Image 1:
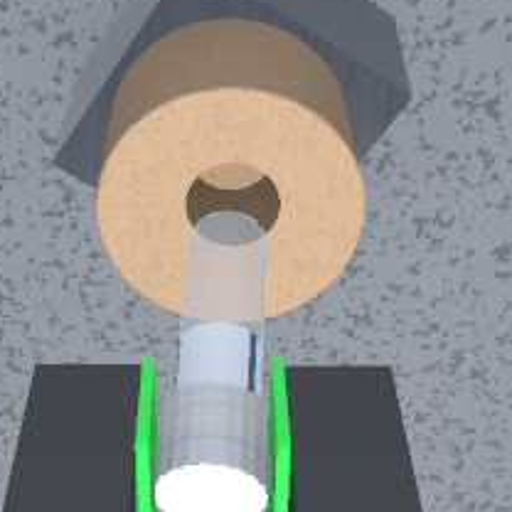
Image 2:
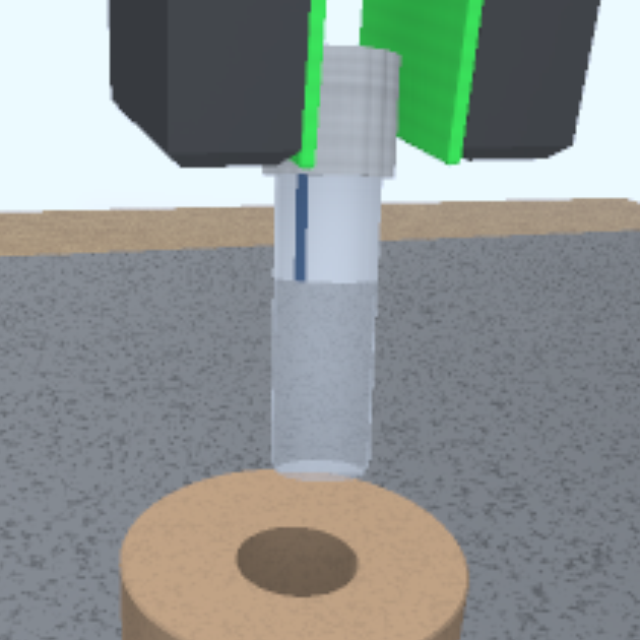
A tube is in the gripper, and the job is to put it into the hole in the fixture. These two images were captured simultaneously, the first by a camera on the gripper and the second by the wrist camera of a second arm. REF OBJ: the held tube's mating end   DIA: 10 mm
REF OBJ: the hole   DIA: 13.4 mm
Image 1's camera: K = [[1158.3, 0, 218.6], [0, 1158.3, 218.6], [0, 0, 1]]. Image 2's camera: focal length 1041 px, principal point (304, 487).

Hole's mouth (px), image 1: (232, 205)
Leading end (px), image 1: (228, 235)
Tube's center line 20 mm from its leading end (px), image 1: (220, 355)
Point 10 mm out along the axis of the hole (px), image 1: (233, 241)
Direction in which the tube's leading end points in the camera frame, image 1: [0.06, -0.70, 0.71]
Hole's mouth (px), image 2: (297, 560)
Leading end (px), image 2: (319, 470)
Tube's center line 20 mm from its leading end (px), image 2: (325, 269)
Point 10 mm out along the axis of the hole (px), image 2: (303, 480)
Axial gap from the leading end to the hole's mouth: 1.2 cm
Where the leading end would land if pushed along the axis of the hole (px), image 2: (311, 570)
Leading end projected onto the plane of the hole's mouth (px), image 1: (227, 190)
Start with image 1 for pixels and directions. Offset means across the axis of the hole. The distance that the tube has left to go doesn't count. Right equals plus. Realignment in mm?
1 mm
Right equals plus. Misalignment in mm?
-1 mm
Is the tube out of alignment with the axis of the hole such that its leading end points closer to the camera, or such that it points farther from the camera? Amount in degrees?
15° closer
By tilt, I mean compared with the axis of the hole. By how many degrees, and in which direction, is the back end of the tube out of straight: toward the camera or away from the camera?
15°, away from the camera
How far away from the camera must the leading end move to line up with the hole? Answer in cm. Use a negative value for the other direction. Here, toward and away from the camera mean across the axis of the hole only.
0.2
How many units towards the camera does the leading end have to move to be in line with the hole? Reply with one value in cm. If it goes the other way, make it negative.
-0.2
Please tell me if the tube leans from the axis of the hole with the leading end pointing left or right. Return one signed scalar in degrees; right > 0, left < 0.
4
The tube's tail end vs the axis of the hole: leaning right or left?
Left
